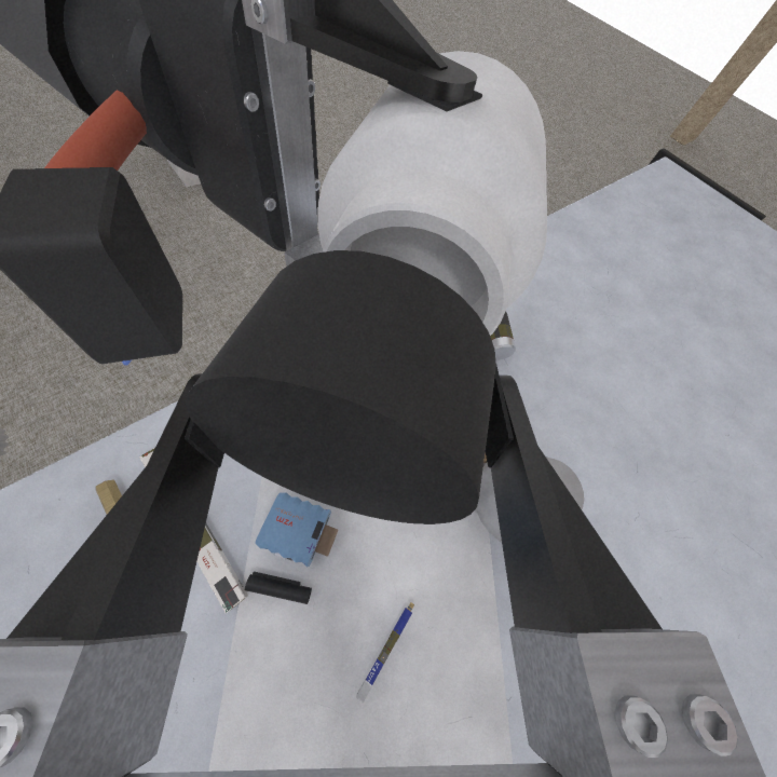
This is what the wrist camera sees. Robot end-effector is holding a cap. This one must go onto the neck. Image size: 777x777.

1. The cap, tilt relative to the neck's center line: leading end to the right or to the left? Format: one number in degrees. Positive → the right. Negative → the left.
+2

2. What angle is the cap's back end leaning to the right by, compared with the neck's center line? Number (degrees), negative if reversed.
-2

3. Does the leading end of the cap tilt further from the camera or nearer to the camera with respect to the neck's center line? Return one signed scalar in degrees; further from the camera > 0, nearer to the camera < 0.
+1

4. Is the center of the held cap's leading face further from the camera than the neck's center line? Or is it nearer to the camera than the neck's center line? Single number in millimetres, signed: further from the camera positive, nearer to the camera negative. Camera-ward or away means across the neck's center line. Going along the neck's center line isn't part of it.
-0.2
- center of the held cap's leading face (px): (375, 356)
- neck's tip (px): (408, 300)
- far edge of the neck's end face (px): (389, 353)
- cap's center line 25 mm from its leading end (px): (339, 447)
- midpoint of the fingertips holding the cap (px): (357, 381)
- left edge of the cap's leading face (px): (265, 316)
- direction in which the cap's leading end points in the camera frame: [0.27, -0.79, 0.55]
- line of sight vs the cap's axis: 52°
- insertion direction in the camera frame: [0.24, -0.81, 0.54]
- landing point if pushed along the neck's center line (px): (396, 296)
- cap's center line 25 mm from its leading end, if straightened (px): (343, 449)
